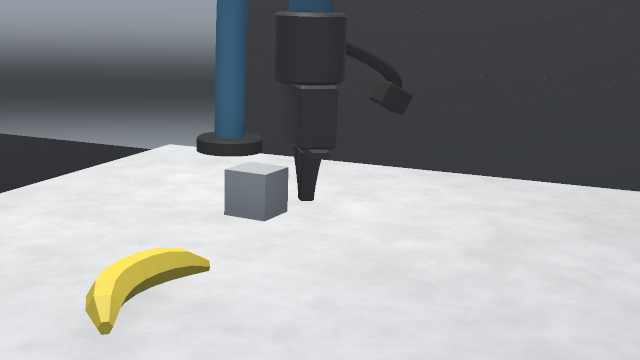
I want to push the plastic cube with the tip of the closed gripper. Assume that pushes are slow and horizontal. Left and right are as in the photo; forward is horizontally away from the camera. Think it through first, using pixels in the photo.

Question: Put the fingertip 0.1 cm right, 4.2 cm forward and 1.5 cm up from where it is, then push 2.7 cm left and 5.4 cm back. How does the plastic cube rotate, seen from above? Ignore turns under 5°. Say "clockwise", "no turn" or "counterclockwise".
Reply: Center of mass: (256, 190)
Path: (308, 176) to (279, 187)
Looking along the push, its line passes 2.1 cm left of the center of mass.
Pushing on the left turns it clockwise.
Answer: clockwise
